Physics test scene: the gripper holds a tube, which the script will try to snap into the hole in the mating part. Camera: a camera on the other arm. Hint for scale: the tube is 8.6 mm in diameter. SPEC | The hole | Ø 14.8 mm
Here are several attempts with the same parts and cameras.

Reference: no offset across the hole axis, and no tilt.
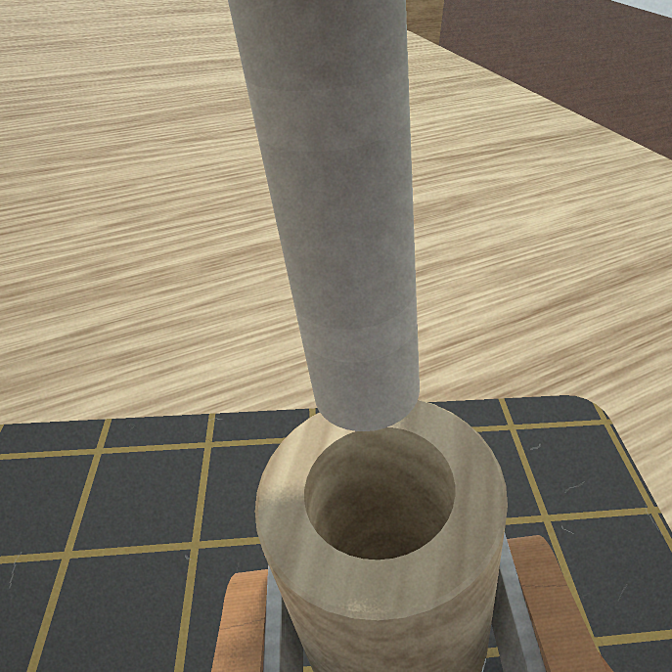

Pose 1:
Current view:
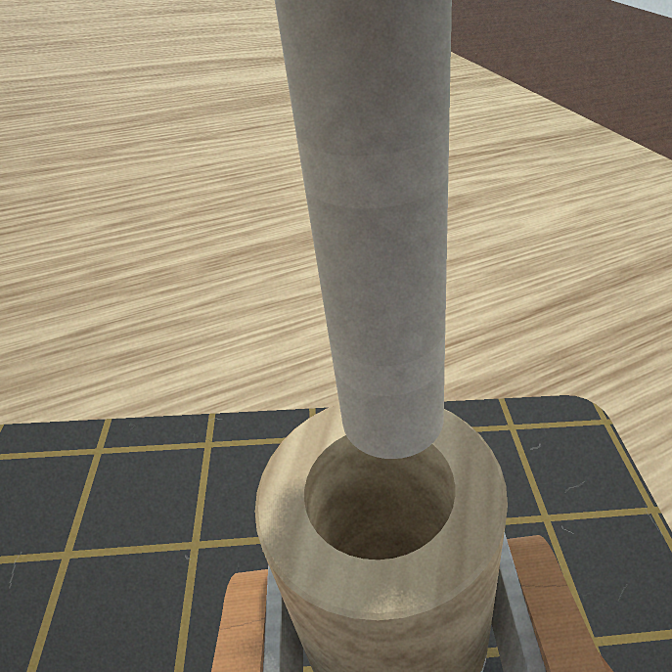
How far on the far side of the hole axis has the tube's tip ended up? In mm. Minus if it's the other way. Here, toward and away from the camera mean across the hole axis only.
-0.3

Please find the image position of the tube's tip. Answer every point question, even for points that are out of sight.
x=392, y=416

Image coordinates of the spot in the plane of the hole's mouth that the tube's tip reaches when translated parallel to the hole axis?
x=398, y=487

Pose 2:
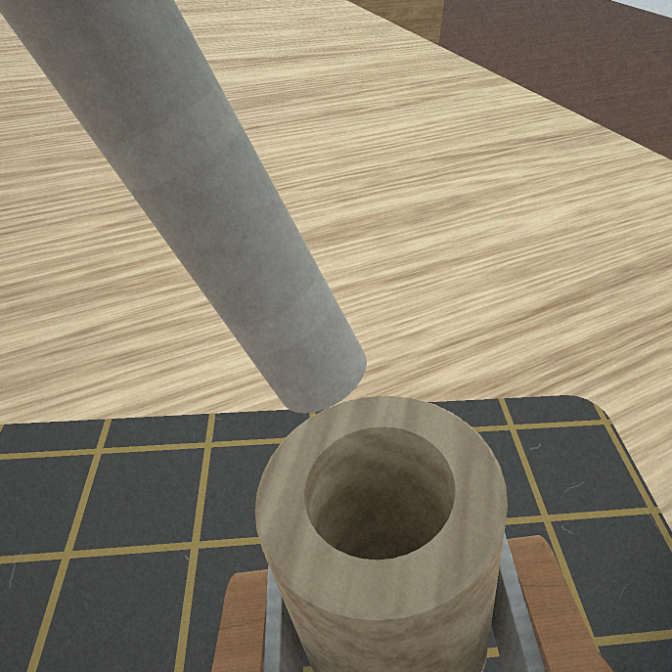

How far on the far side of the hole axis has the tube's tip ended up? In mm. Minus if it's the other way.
4.6

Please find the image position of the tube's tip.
x=322, y=375

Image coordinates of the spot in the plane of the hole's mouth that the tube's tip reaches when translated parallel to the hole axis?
x=338, y=454
